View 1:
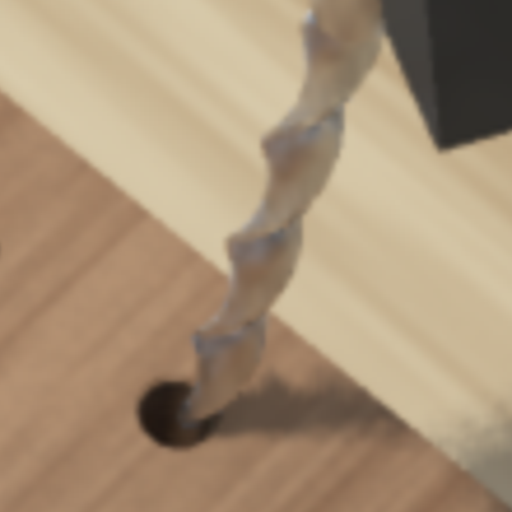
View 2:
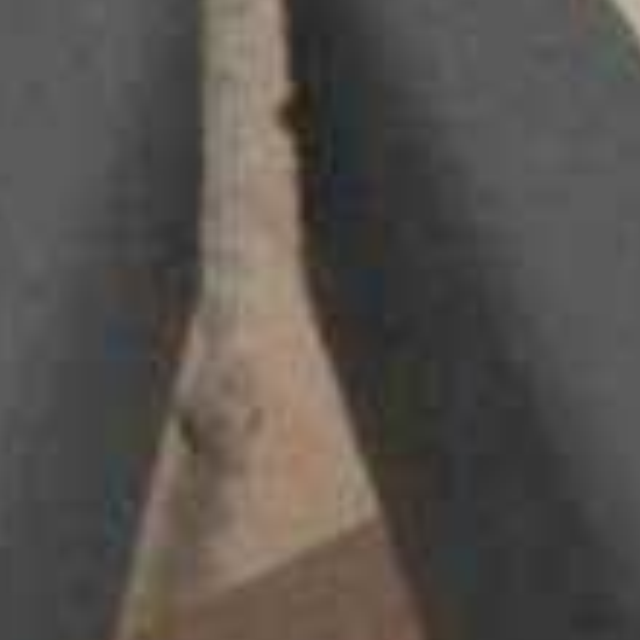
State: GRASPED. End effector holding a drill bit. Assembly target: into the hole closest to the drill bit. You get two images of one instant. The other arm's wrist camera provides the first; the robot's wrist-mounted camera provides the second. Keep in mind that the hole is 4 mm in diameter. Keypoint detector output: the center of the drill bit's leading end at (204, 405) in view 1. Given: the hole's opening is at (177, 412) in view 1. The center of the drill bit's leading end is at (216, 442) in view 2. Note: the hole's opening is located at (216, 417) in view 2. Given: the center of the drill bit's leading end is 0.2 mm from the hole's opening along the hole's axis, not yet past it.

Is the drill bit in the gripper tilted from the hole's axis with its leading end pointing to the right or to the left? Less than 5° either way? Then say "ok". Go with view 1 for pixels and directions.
ok

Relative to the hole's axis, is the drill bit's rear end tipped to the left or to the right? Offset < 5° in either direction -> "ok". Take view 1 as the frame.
ok

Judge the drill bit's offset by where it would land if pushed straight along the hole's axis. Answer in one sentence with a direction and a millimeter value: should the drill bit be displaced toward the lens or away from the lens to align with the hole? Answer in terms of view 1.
It should be displaced 1 mm toward the lens.

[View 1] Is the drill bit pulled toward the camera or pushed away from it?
pushed
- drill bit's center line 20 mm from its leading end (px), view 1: (280, 199)
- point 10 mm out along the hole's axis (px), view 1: (211, 315)
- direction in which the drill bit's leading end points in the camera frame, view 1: [-0.18, 0.47, 0.87]
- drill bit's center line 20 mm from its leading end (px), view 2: (225, 193)
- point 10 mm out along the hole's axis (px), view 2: (220, 297)
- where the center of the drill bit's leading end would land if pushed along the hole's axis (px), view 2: (216, 443)
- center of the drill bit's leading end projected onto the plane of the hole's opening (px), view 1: (204, 406)

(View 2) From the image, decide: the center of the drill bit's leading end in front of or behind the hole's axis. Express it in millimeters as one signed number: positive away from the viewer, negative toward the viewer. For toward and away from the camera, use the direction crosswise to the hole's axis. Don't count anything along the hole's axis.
-1

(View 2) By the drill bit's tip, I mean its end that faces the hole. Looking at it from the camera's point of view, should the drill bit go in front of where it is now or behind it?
behind
